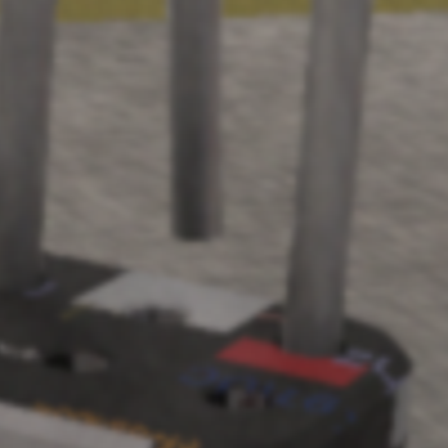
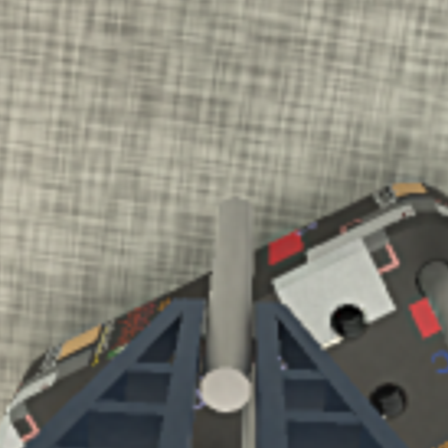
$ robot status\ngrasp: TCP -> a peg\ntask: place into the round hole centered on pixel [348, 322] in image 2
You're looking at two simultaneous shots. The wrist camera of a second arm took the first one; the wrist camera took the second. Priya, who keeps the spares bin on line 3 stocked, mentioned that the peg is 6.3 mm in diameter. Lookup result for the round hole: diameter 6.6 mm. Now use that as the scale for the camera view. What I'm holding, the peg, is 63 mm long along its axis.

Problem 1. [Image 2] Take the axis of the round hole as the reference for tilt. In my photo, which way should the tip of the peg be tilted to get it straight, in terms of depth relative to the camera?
Away from the camera

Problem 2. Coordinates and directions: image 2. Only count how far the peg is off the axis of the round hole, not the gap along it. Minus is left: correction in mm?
17.5 mm

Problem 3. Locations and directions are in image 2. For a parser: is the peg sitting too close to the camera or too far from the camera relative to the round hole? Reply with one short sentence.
It is too close to the camera.
